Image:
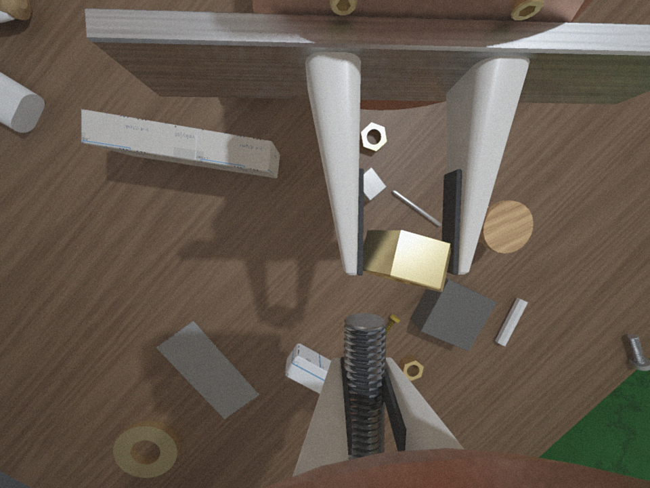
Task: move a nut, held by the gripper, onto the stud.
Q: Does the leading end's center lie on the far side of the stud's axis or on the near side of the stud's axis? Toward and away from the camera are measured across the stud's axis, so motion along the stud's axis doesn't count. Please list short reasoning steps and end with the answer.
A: Leading end at (400, 281), stud at (365, 319)
Gap along the axis ≈ 12.5 mm
Pushed straight on, it lands at (399, 329)
Its miss has a component of 7.4 px to the near side
Scale that way ≈ 1.4 px/mm
Offset = 7.4 / 1.4 = 5.3 mm
Answer: near side
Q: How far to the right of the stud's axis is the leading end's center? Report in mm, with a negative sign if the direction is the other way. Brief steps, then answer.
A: Leading end at (400, 281), stud at (365, 319)
Gap along the axis ≈ 12.5 mm
Pushed straight on, it lands at (399, 329)
Its miss has a component of 34.3 px right
Scale that way ≈ 3.83 px/mm
Offset = 34.3 / 3.83 = 9.0 mm
Answer: 9.0
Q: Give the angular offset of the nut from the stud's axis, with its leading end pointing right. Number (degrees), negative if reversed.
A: -13
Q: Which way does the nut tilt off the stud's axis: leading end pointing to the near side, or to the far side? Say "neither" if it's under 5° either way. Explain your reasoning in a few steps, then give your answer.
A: If it were straight, the nut would be seen about 78° from end-on
It's seen about 92° from end-on
Its back end leans 92 - 78 = 14° to the far side, so its leading end points to the near side
Answer: near side
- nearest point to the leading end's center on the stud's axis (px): (365, 275)
